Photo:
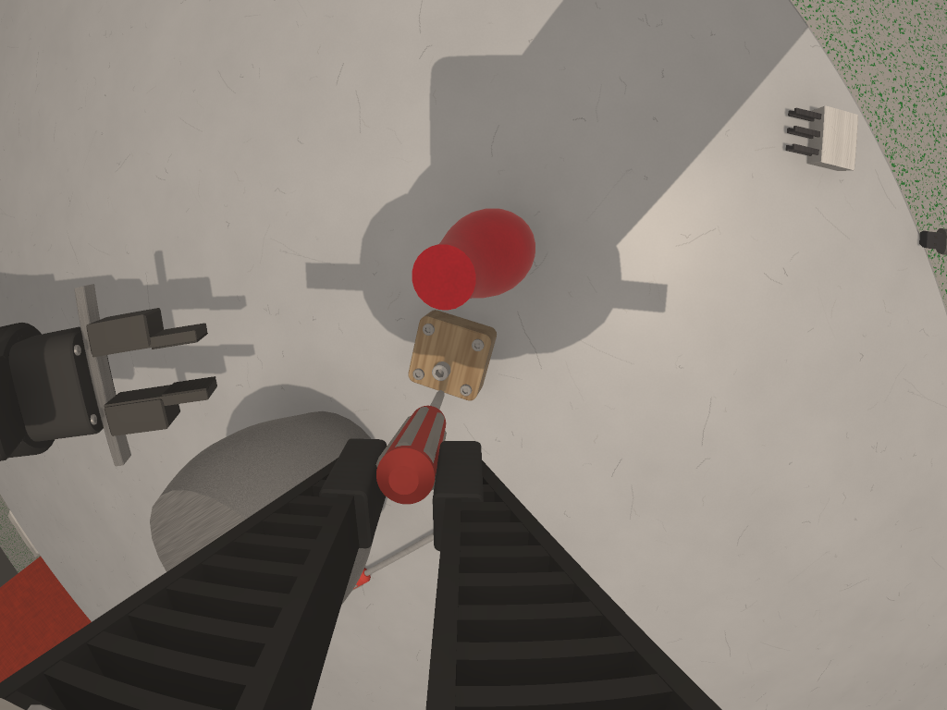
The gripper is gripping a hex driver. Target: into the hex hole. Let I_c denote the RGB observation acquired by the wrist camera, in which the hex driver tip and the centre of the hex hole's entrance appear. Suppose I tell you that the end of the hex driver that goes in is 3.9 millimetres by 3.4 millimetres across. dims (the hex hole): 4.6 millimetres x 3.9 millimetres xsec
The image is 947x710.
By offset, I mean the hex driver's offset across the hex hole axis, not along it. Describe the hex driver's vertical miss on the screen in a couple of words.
Too far down

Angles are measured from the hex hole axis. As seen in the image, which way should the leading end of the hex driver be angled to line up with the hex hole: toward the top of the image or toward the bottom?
top

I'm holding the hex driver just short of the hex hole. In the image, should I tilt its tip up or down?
Up

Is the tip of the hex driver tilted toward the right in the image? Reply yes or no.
no

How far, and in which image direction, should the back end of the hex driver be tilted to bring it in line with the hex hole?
14° to the left

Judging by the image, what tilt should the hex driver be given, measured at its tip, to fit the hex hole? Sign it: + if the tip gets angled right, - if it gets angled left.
14°
